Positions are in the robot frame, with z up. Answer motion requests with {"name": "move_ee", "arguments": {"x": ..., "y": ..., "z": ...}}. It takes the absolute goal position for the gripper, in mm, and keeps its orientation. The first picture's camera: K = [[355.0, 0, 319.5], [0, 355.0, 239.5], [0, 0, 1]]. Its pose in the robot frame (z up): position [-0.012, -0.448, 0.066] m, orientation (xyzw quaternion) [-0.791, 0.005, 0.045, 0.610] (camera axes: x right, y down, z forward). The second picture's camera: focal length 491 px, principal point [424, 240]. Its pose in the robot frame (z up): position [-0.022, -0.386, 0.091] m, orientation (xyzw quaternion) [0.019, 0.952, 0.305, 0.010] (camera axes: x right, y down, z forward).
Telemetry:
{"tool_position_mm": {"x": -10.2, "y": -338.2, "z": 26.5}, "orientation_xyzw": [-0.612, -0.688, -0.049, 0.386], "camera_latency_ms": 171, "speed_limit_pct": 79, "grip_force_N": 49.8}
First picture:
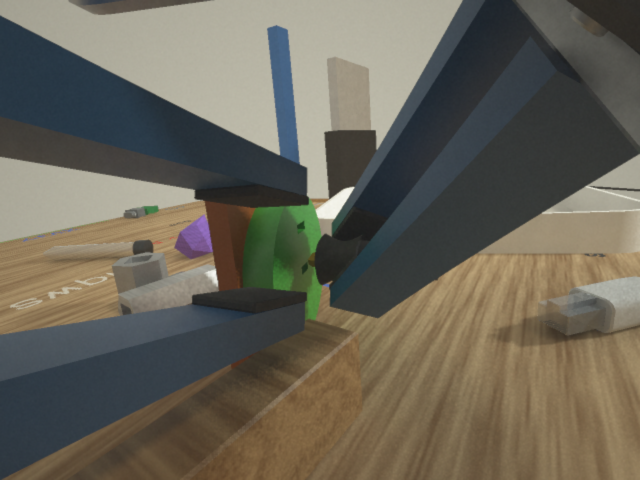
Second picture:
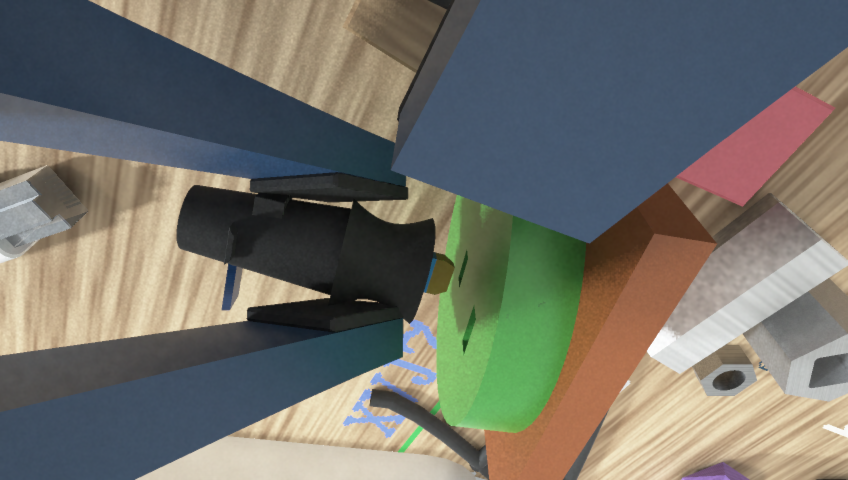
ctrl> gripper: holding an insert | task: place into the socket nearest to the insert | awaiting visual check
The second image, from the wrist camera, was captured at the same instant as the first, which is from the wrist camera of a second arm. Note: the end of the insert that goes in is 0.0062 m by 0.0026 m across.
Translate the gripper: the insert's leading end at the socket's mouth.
{"name": "move_ee", "arguments": {"x": -12.5, "y": -337.0, "z": 22.9}}
